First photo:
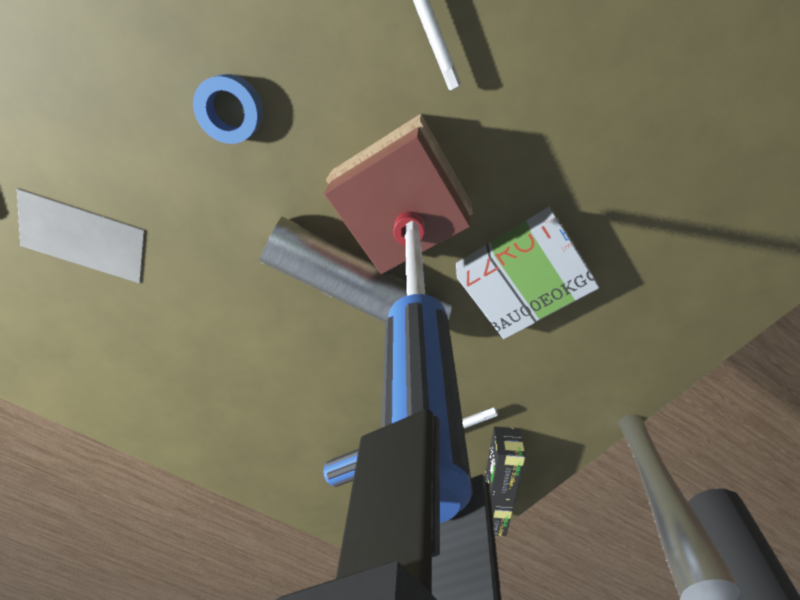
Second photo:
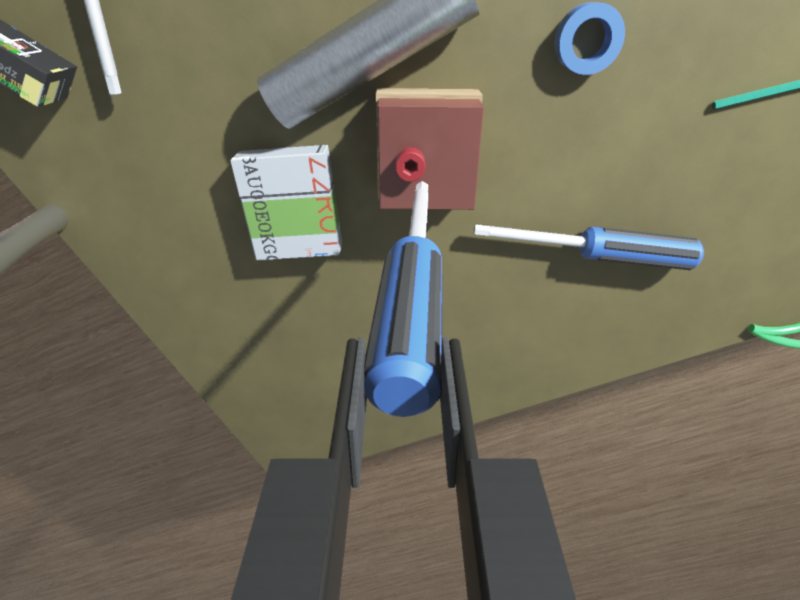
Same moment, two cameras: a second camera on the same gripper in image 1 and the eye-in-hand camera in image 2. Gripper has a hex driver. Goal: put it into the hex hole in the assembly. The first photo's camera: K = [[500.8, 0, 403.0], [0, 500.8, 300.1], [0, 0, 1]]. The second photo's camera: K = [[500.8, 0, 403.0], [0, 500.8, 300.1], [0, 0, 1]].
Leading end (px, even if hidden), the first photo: (412, 226)
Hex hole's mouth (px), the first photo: (408, 232)
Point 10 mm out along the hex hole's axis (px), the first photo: (407, 240)
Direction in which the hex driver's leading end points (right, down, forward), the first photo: [-0.01, -0.55, 0.84]
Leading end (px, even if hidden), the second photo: (422, 187)
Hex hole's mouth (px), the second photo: (410, 167)
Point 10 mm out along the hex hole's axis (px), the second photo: (410, 173)
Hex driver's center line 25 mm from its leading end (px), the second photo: (420, 206)
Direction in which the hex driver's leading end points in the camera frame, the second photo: [0.07, -0.56, 0.83]
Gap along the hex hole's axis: 13.0 mm
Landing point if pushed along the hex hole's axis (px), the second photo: (421, 179)
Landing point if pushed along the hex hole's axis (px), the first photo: (413, 216)
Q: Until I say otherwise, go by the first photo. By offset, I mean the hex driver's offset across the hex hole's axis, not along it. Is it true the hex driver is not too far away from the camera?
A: Yes
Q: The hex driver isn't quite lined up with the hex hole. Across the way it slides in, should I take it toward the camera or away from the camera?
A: away
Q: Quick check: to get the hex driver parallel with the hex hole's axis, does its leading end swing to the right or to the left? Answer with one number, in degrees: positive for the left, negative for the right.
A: -4
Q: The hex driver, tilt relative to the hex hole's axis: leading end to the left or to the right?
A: Left
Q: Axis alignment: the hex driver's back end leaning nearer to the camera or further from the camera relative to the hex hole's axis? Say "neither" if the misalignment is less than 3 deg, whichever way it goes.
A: neither
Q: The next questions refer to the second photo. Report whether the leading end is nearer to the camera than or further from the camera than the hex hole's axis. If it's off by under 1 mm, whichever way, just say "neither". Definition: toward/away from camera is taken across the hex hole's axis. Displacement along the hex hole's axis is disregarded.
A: Further
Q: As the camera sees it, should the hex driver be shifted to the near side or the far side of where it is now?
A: the near side
